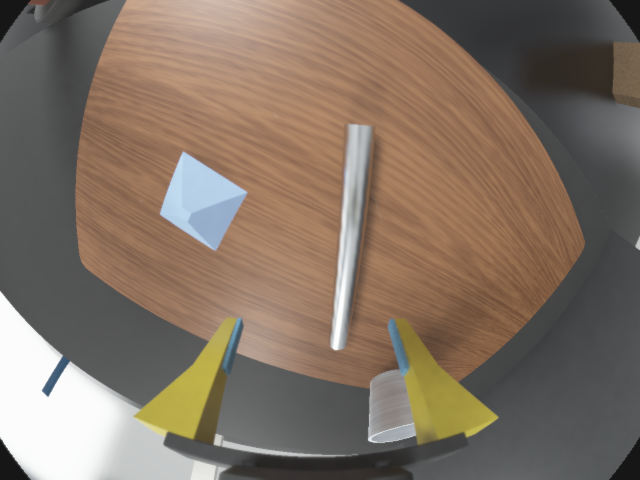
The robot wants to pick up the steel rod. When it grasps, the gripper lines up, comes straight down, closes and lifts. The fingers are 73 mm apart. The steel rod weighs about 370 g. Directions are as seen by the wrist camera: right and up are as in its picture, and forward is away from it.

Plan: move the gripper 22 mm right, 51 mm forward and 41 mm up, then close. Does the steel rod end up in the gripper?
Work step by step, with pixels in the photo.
Open fingertips: [295, 240] and [398, 241]
Their height above the table: 7 mm
Way in: clear.
The fingers overlap it by 11 mm from their tips.
Width at the pads: 17 mm
Once gripped, the pads press on it head-on.
Weight: about 370 g
Center of mass: [348, 262], 16 mm horizontally from the middle of where it's gripped
The pads can hold that.
Answer: Yes

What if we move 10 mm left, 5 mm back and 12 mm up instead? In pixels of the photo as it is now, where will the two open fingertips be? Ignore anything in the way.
[220, 299] and [373, 302]

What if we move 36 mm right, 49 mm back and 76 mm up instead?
[311, 115] and [512, 146]

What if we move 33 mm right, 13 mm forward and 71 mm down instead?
[311, 414] and [419, 404]

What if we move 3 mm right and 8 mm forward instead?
[253, 317] and [389, 317]

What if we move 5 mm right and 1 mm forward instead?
[254, 321] and [397, 321]

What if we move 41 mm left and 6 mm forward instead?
[181, 311] and [306, 320]

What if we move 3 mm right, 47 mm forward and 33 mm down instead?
[270, 342] and [371, 342]
